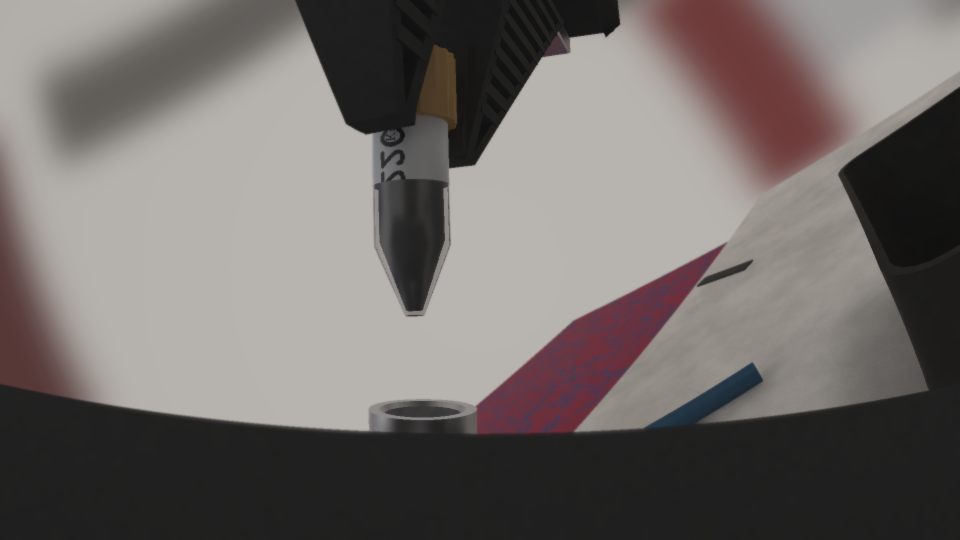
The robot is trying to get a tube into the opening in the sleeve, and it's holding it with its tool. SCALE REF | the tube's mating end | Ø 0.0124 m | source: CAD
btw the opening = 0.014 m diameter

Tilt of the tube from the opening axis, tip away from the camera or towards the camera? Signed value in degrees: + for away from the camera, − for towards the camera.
4

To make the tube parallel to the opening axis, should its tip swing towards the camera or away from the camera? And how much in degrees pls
4° towards

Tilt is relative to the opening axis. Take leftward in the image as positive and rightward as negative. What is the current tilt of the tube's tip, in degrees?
-2°

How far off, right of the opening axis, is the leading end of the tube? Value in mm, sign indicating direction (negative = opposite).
-1.3

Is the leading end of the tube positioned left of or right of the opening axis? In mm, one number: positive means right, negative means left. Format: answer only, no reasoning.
-1.3

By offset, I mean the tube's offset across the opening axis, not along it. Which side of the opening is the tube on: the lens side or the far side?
the lens side

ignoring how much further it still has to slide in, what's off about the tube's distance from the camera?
it's too close

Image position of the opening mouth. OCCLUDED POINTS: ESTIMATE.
(422, 408)

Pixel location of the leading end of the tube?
(414, 315)

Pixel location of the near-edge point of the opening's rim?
(423, 416)

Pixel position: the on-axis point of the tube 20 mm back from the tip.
(411, 191)

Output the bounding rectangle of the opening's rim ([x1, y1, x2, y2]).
[384, 401, 461, 416]

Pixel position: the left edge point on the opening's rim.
(384, 408)

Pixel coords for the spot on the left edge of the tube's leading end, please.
(405, 315)

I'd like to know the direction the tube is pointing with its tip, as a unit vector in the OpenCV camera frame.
[0.03, 1.00, 0.00]

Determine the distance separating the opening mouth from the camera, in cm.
9.4 cm

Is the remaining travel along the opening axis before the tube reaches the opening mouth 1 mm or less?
no

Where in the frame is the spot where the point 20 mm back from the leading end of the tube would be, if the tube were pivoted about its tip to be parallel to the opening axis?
(416, 192)

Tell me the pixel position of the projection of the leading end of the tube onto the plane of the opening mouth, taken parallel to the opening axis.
(415, 419)
